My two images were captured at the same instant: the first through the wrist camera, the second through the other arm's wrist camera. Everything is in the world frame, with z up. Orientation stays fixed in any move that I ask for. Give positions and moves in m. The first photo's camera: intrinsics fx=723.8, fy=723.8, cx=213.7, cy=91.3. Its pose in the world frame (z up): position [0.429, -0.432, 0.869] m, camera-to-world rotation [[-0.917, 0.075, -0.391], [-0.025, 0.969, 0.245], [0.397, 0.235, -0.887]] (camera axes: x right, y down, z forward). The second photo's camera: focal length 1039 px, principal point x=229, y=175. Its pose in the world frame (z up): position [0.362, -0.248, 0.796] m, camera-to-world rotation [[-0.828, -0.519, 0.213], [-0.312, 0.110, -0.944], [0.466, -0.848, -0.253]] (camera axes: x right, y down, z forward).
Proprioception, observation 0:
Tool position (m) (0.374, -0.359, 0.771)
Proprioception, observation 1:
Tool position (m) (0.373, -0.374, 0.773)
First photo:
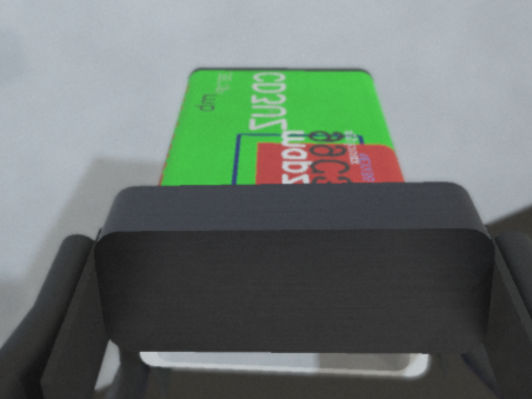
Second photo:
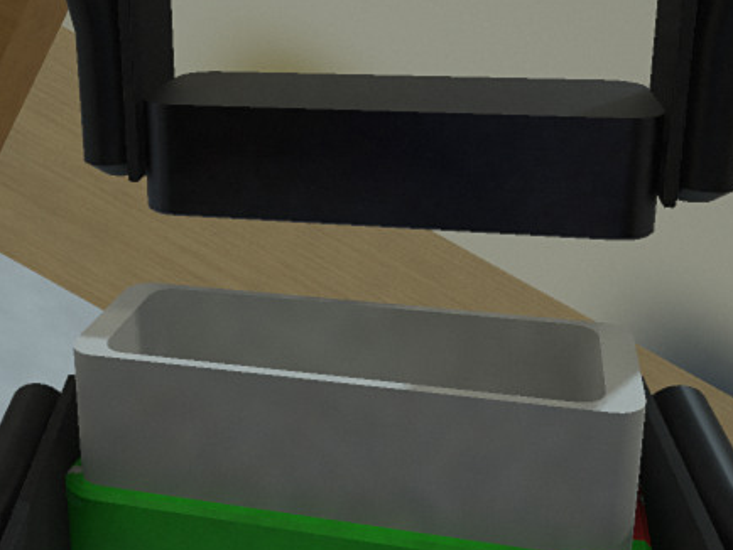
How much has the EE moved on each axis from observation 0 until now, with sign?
(-0.001, -0.015, 0.002)
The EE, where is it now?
(0.373, -0.374, 0.773)
